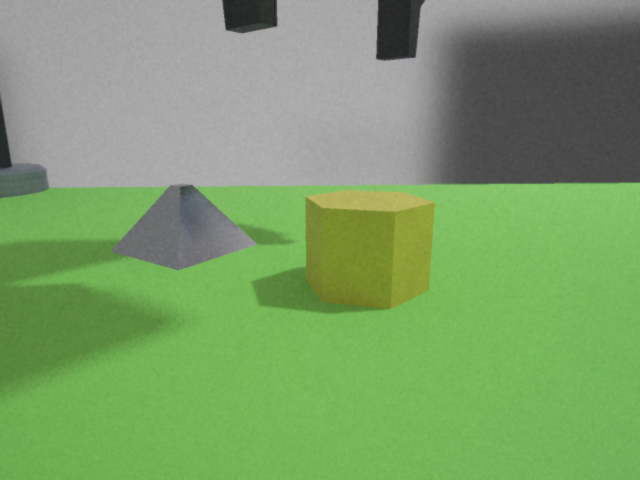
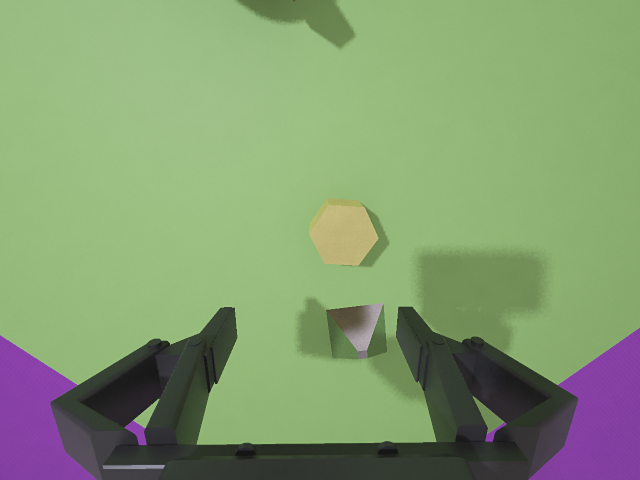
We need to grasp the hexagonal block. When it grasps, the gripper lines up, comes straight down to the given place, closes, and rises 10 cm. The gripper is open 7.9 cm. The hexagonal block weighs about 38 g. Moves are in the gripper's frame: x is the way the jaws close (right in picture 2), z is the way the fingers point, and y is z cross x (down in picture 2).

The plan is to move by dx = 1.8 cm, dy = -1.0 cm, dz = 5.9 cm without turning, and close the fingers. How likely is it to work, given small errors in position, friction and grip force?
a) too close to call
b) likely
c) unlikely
a

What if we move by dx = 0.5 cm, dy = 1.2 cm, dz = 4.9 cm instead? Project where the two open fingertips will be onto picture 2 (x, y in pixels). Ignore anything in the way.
(264, 298) and (383, 297)

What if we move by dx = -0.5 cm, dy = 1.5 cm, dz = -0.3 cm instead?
(227, 352) and (386, 351)

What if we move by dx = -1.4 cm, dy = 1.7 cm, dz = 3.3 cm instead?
(229, 318) and (357, 317)

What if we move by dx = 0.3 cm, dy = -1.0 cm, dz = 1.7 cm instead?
(249, 289) and (396, 288)

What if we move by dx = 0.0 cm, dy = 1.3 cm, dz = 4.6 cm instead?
(256, 301) and (376, 300)

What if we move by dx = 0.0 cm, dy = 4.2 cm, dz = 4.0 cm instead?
(257, 344) and (376, 344)

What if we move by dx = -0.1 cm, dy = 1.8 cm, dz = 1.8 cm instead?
(245, 333) and (384, 332)

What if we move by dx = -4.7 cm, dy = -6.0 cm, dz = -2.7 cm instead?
(65, 212) and (296, 212)
